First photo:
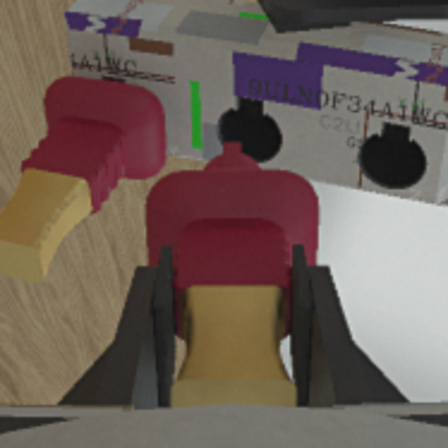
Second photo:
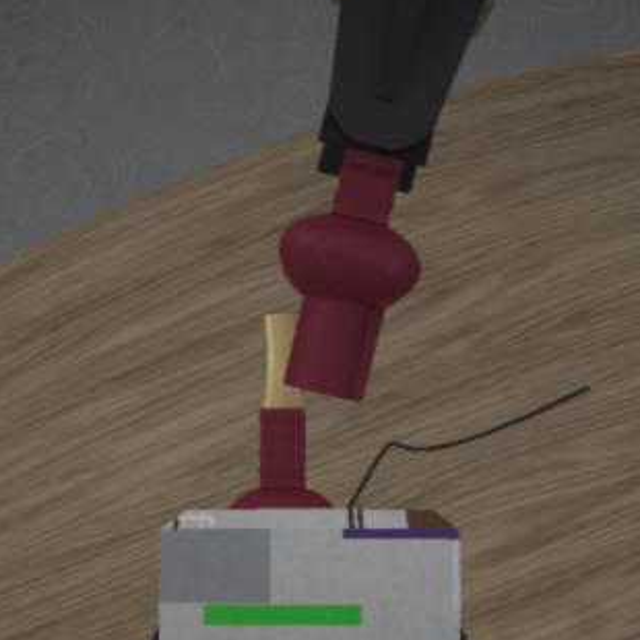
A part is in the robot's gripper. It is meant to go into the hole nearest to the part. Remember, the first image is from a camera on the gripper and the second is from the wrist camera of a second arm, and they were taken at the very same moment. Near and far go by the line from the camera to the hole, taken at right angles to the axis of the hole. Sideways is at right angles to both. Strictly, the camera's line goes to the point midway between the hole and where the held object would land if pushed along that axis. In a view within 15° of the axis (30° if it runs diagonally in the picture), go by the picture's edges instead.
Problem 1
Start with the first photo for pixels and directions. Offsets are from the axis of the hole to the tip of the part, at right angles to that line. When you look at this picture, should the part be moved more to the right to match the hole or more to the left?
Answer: left

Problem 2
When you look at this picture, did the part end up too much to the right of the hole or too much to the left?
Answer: right

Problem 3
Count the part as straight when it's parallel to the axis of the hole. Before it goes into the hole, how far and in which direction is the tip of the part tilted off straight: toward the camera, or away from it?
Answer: 19.3° away from the camera

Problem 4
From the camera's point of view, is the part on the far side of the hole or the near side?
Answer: The near side

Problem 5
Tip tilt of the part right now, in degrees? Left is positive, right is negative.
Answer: +10.8°

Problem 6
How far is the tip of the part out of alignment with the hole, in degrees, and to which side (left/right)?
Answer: 10.8 degrees, left

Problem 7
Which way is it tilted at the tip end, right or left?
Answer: left
